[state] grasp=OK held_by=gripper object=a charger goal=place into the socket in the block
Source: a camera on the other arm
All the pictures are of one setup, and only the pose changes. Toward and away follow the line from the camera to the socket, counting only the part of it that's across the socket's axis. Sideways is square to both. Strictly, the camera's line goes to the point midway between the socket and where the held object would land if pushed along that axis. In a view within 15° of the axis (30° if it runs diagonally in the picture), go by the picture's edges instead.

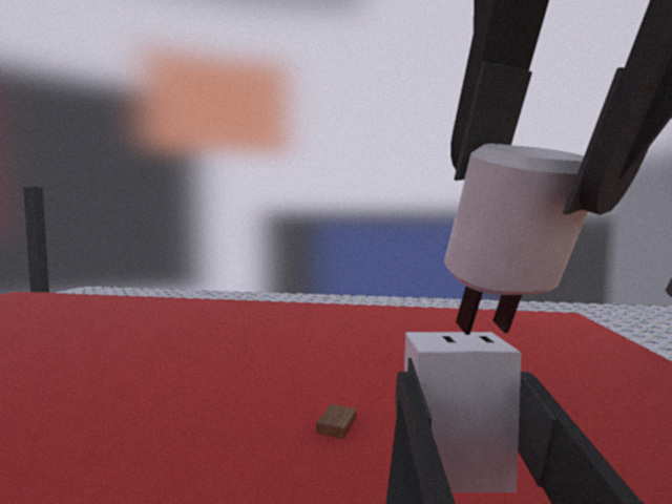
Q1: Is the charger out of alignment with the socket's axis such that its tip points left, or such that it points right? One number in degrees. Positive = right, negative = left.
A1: -13
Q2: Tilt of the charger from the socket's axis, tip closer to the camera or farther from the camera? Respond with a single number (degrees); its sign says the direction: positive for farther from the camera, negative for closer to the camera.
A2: +18
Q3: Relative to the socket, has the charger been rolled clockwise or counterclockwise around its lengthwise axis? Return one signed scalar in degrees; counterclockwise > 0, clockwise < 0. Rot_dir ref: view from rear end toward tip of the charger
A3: +12
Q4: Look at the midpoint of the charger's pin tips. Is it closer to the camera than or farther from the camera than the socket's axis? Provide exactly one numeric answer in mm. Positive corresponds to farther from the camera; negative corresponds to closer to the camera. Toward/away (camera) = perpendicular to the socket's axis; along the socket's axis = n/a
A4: -12.8
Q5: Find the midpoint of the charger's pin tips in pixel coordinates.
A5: [481, 328]
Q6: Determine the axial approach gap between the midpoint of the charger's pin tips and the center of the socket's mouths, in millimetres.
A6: 7.3 mm

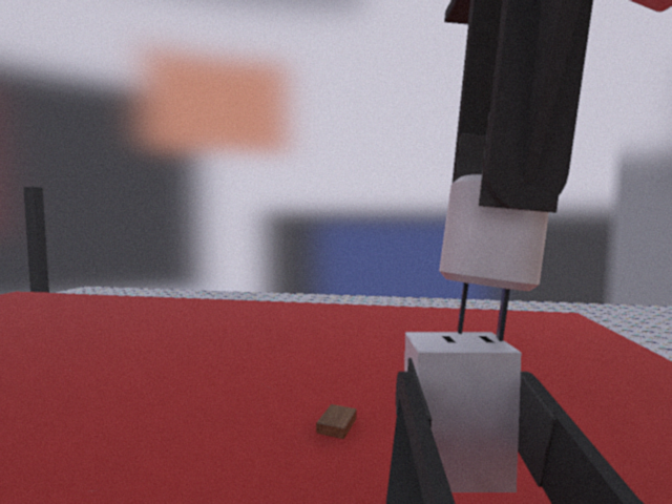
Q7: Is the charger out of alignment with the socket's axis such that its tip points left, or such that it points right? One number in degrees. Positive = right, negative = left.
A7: -6
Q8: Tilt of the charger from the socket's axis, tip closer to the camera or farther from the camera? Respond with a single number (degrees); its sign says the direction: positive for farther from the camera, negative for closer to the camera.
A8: -6
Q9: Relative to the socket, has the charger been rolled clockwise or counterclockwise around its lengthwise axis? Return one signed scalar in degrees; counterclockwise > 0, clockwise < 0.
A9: -16
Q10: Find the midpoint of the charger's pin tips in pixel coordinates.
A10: [479, 336]
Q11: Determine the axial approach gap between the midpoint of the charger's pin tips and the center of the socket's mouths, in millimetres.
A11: 1.1 mm

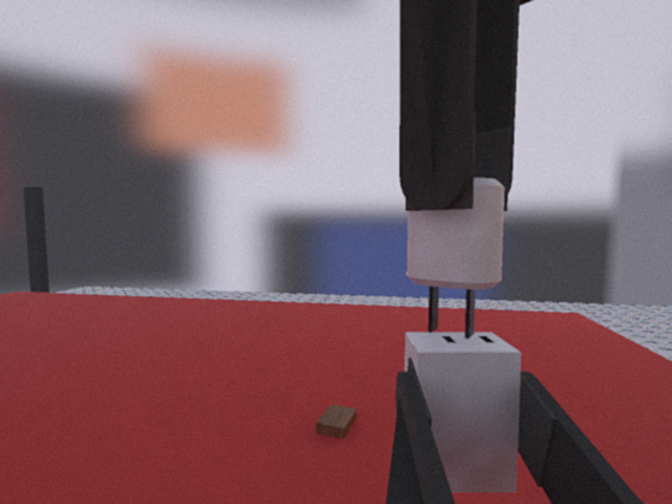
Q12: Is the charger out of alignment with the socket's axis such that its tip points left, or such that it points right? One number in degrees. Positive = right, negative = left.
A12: 0
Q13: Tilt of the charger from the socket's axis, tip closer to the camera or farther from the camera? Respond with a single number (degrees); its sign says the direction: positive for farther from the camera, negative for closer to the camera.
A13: 0
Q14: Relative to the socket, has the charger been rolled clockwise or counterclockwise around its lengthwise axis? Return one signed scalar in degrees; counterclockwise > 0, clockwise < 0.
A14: -34
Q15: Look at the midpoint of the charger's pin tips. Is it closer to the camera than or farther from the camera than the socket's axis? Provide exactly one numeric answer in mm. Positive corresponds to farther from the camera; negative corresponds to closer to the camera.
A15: +2.5
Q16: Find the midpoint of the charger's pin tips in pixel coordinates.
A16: [450, 333]
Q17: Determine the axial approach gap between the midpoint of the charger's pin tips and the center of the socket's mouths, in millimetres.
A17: 0.6 mm

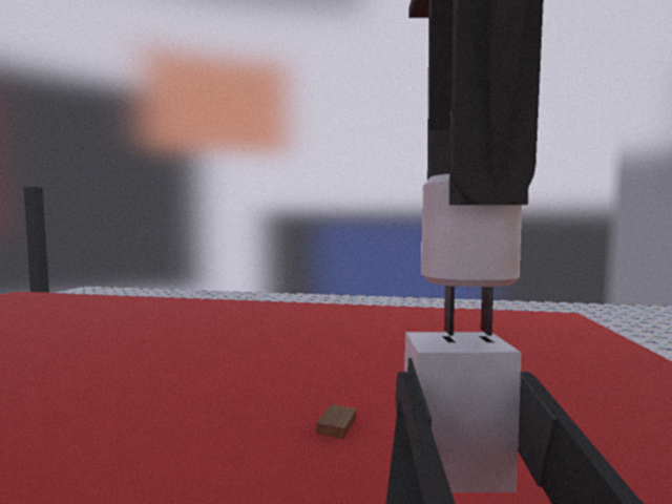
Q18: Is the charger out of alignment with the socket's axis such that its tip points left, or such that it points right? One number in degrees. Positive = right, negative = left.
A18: 0
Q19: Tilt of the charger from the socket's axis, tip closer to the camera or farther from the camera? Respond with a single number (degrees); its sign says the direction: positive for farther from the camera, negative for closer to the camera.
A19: 0
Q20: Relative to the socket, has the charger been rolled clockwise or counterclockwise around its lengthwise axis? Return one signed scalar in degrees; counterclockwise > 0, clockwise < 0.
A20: 0
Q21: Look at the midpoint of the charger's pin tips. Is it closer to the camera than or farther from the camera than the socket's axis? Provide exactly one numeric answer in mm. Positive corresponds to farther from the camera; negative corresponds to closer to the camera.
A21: 0.0
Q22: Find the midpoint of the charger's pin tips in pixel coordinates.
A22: [467, 333]
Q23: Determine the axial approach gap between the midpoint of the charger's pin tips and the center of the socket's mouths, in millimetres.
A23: 1.8 mm

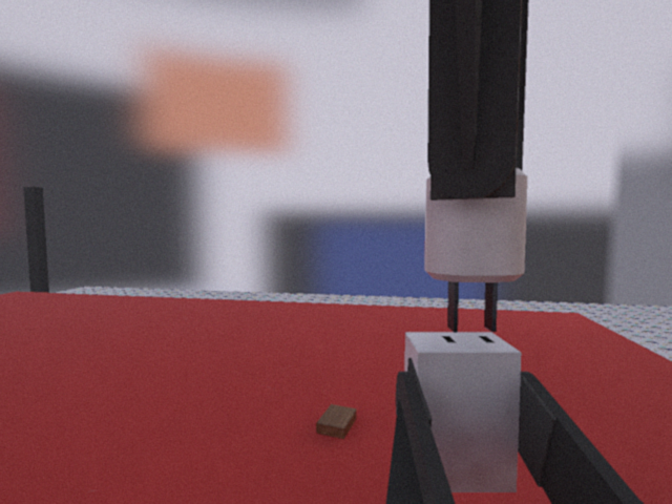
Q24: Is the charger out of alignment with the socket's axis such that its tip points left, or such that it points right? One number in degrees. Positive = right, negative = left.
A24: 0
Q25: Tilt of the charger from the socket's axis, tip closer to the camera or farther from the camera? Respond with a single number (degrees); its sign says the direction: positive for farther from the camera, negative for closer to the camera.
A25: 0
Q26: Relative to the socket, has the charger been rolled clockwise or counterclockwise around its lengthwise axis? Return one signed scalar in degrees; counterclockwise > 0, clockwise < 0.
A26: +1
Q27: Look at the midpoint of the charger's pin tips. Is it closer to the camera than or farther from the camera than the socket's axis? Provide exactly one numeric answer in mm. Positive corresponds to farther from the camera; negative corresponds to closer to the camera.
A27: -1.1
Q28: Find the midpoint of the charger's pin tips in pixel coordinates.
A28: [471, 330]
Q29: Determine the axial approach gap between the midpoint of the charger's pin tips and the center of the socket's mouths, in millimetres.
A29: 3.4 mm

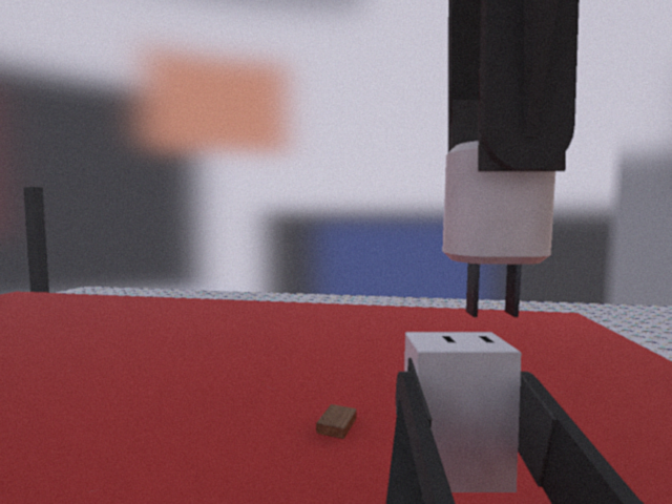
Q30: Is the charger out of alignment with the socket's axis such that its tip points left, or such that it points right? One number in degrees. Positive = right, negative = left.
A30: -1
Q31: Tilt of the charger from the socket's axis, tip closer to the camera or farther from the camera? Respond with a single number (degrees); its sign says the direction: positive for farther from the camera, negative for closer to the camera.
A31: +2
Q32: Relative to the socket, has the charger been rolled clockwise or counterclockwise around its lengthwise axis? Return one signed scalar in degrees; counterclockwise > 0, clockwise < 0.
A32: +1
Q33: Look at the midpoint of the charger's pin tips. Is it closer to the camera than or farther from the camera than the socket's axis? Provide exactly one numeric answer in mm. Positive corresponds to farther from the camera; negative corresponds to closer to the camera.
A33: -5.3
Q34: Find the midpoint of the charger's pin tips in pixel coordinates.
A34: [491, 315]
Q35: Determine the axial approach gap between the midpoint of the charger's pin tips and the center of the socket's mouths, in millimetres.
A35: 10.0 mm

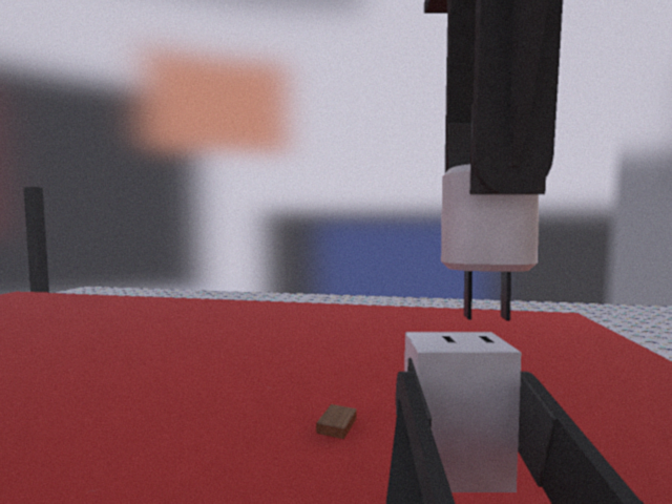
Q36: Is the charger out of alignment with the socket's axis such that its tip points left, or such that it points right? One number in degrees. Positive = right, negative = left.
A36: +1
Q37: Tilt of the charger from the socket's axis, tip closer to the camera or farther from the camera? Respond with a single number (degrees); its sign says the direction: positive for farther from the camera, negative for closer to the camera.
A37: -1
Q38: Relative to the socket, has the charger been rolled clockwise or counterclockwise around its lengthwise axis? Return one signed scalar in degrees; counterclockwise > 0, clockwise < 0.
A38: -7
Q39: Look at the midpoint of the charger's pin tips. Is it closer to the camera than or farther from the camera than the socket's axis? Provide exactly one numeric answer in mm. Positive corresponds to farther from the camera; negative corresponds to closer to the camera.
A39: +7.7
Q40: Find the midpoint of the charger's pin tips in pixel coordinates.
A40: [486, 318]
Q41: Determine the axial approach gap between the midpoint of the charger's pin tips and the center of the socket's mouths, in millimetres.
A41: 5.7 mm

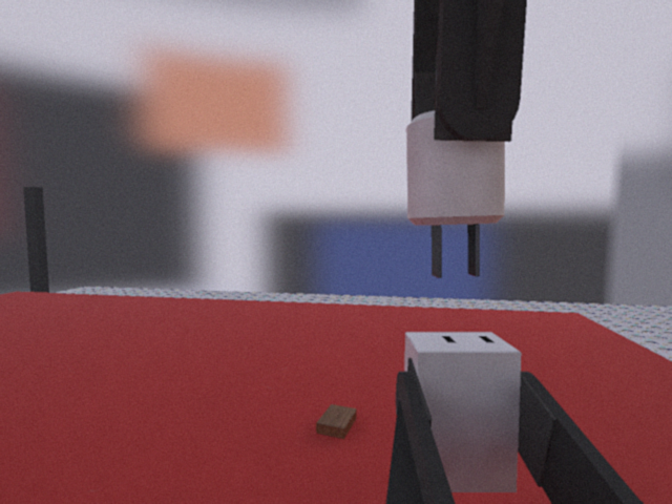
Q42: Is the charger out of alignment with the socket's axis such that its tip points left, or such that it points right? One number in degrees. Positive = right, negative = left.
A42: +2
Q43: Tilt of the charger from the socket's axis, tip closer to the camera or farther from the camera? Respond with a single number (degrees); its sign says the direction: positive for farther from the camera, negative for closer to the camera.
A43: +1
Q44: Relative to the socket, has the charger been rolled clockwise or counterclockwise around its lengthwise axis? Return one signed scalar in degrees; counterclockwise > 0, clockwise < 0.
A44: +3
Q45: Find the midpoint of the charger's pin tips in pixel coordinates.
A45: [455, 276]
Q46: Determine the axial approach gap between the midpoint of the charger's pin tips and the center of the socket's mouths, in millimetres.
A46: 21.3 mm
